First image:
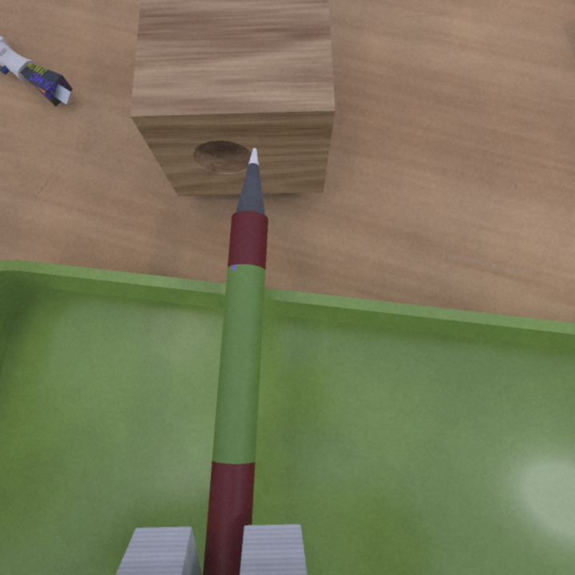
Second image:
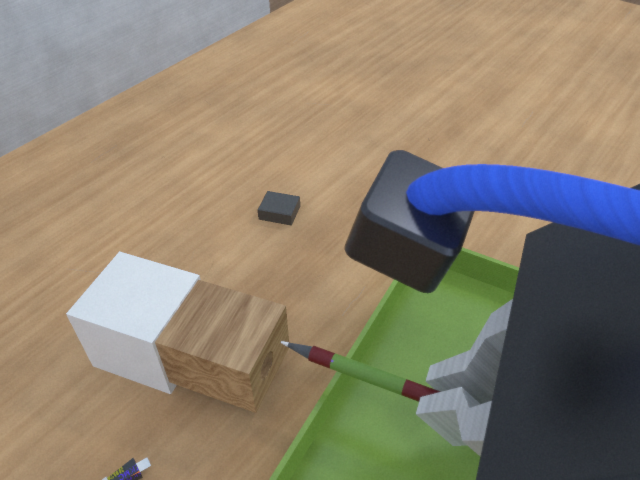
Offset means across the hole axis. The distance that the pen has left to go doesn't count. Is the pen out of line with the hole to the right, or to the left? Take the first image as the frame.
right
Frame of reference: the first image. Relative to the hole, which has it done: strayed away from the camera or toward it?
toward
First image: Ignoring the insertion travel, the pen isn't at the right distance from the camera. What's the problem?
It's too close to the camera.
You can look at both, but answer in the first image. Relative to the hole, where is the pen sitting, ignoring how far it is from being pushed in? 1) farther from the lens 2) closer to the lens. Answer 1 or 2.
2
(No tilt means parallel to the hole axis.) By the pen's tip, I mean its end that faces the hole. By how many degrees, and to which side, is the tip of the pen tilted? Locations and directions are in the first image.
3° to the right
